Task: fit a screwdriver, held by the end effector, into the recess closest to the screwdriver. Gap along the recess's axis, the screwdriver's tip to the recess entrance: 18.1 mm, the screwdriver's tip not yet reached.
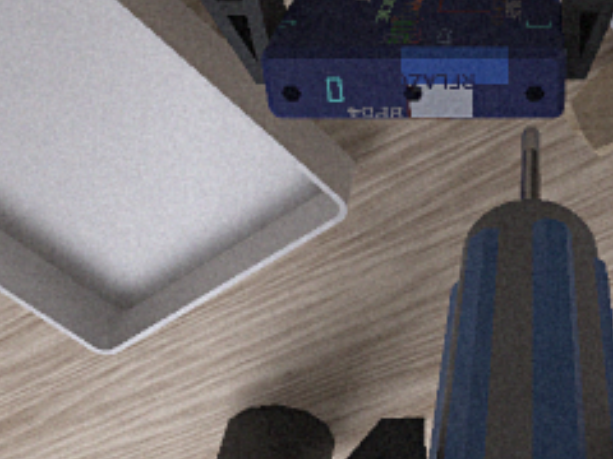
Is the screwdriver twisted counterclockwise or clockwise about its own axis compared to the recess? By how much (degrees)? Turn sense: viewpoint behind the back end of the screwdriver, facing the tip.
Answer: Hard to tell from this view: somewhere between 28.0° clockwise and 12.0° counterclockwise. A closer look or another angle would help.
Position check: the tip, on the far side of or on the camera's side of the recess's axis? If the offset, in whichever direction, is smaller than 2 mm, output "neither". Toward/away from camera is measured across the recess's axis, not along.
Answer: neither
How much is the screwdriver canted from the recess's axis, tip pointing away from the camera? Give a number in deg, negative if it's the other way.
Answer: +4.6
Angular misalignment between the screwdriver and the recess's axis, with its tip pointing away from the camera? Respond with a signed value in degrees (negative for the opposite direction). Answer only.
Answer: +4.6
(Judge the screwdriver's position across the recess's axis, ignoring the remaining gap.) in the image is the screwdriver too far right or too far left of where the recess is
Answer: too far left
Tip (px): [530, 133]
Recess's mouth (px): [534, 93]
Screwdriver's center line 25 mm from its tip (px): [530, 196]
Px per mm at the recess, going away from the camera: 4.1
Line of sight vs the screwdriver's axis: 26.1°
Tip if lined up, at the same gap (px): [535, 136]
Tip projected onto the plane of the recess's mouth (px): [530, 90]
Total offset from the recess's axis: 1 mm
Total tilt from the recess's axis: 4.6°
